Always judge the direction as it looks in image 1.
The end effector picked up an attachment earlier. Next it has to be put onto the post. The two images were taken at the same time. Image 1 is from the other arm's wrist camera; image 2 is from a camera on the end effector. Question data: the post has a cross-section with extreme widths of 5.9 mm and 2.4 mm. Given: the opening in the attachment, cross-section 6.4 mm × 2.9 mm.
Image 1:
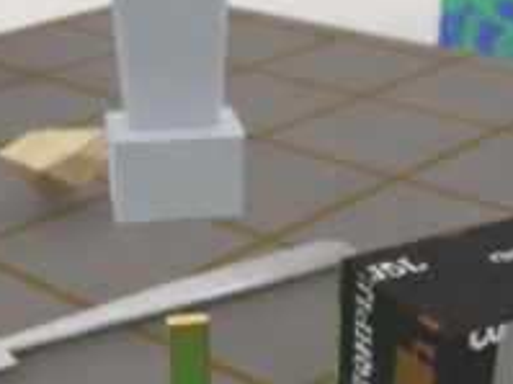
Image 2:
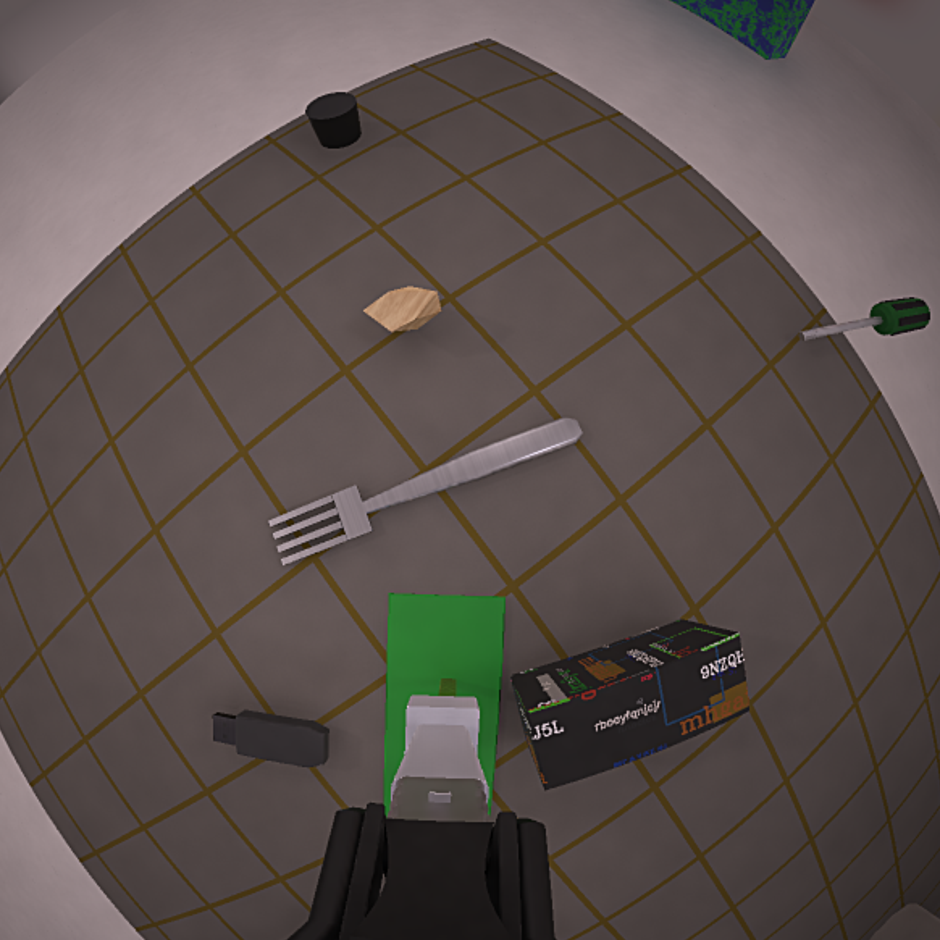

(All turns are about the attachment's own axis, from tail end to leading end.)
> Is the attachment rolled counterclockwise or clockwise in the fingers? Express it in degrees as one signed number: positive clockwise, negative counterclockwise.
-2
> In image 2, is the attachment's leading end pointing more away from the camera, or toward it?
away
